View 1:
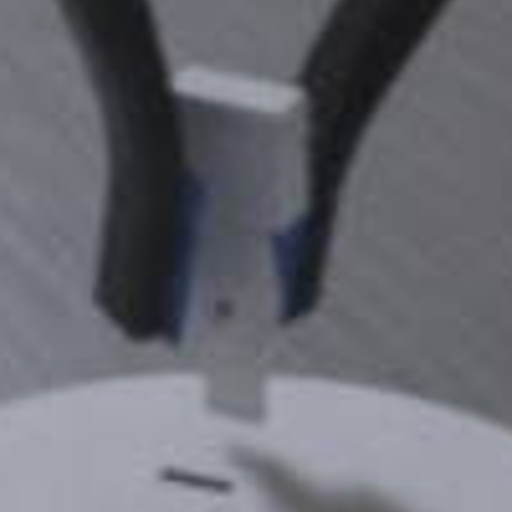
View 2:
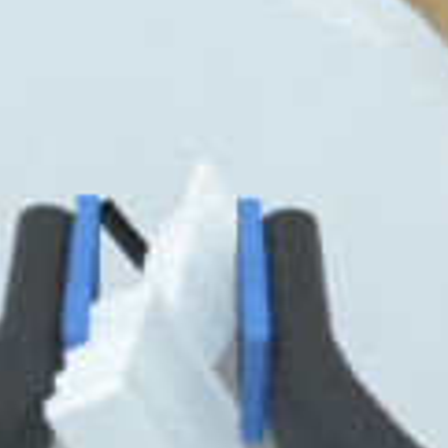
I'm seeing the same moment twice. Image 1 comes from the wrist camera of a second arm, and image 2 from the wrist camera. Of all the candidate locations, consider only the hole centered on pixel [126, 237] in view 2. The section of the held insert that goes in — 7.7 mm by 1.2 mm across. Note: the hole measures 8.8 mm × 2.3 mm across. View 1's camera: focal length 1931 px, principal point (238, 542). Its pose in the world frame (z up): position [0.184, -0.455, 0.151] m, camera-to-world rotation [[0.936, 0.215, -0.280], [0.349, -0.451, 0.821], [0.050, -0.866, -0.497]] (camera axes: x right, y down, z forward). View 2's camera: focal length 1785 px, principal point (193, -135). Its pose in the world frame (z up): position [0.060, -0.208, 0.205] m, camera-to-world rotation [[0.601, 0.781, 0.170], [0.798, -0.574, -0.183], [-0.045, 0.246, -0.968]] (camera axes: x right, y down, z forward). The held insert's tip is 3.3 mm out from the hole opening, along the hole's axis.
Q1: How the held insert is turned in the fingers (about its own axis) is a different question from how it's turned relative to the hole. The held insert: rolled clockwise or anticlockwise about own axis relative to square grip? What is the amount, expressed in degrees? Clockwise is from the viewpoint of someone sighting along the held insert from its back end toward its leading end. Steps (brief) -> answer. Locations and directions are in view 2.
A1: Across its leading end, its midline runs from (204, 159) to (243, 223)
Square in the fingers, that would run from (225, 156) to (222, 226)
So it's rolled about 32° anticlockwise
=> 32 deg anticlockwise
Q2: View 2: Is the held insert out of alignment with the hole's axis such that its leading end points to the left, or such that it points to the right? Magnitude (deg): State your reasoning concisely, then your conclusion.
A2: Leading end at (224, 191)
30 mm back along its center line: (165, 378)
If it were straight, that would be at (213, 350)
The difference has a component of 43.7 px to the left
At about 12.52 px/mm, that's 43.7 / 12.52 = 3.5 mm
Its back end leans asin(3.5 / 30) = 7° that way, so its leading end points to the right
=> 7 deg right
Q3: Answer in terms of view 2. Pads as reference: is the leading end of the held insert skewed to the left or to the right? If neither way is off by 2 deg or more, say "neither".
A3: Right
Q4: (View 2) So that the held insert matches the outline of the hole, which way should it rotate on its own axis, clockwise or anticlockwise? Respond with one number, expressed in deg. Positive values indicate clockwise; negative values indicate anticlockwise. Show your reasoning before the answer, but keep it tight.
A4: Across its leading end, its midline runs from (204, 159) to (243, 223)
Matched to the hole, that would run from (199, 161) to (248, 221)
So it's rolled about 7° clockwise
=> -7
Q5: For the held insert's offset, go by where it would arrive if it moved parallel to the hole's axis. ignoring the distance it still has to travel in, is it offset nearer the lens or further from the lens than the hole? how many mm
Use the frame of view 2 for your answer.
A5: nearer the lens, 7.8 mm
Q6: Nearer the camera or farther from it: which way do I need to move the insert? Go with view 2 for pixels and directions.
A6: Farther from it.
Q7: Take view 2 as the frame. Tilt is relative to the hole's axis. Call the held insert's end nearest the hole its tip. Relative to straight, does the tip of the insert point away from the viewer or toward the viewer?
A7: toward
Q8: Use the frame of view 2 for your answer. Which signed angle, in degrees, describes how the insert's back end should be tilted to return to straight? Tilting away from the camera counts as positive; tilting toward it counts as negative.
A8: -6°
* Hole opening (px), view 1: (196, 480)
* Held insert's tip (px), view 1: (236, 416)
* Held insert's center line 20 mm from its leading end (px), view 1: (234, 273)
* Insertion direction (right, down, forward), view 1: [-0.05, 0.87, 0.50]
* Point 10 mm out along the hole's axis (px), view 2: (118, 285)
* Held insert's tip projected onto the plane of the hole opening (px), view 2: (224, 177)
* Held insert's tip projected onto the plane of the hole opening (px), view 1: (234, 440)
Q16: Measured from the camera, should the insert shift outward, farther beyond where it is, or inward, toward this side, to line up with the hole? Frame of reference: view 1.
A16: Inward
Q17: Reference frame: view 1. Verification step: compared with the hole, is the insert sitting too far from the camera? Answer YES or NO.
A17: YES
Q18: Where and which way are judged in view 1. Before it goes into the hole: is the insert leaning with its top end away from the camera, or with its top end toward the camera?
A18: toward
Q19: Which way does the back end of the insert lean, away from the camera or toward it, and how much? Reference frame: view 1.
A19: Toward the camera, 9 degrees.
